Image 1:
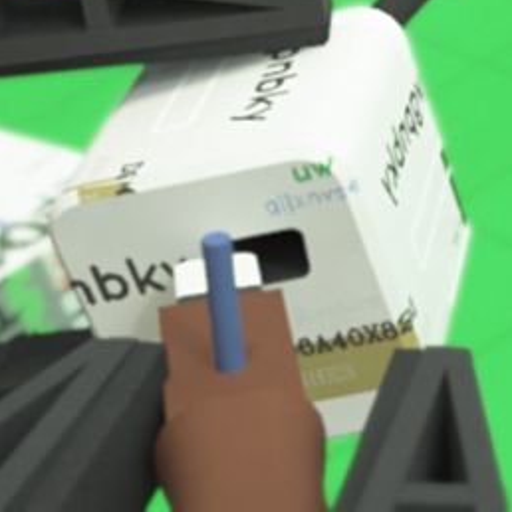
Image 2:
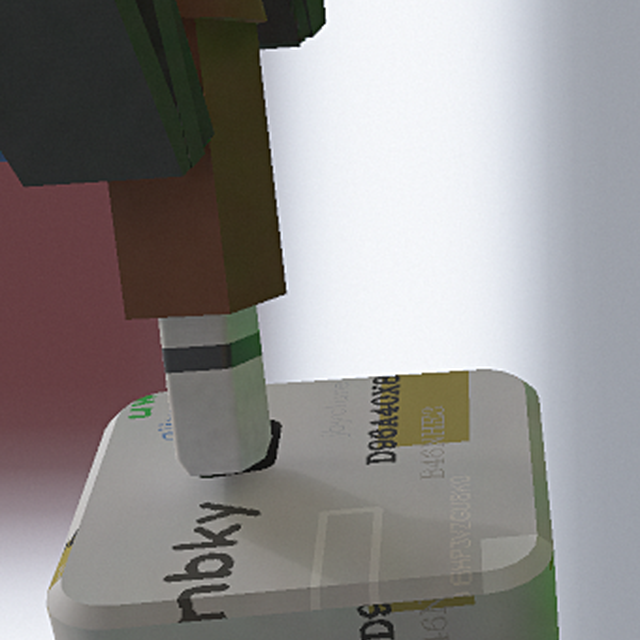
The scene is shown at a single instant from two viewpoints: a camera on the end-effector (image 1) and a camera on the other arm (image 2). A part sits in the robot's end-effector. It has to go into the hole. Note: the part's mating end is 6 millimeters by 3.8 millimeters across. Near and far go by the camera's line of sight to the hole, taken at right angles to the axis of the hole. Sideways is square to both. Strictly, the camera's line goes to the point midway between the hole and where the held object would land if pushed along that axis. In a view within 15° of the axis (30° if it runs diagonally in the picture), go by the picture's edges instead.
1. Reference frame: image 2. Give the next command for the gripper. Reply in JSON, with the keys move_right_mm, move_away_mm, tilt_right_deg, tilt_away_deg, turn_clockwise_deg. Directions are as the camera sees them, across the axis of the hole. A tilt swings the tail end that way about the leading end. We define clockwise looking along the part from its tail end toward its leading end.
{"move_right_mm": 0.8, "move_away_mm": 3.8, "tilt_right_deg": -3, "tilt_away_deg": -19, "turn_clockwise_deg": -14}
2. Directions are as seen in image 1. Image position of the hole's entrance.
[267, 258]
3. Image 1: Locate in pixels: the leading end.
[216, 275]
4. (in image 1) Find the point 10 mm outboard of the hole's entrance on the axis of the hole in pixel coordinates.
[235, 335]
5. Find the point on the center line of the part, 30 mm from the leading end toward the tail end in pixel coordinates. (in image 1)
[248, 496]
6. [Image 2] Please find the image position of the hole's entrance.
[240, 446]
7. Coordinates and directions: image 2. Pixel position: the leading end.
[229, 465]
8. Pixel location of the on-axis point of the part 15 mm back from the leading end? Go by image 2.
[197, 209]
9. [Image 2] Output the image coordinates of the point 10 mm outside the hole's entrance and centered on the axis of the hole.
[215, 299]
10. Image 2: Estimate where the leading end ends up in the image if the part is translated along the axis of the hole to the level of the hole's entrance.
[231, 480]
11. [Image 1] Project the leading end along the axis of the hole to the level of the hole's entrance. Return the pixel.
[219, 267]
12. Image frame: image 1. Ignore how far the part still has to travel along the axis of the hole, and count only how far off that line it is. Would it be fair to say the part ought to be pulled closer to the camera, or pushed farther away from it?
pulled
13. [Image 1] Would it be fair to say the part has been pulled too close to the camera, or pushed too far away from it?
pushed
